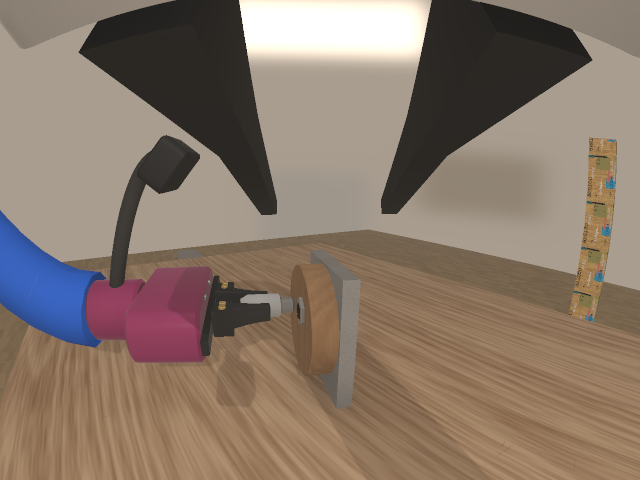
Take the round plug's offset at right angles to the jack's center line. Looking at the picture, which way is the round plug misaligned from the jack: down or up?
Up
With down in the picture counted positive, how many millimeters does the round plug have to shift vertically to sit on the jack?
7 mm
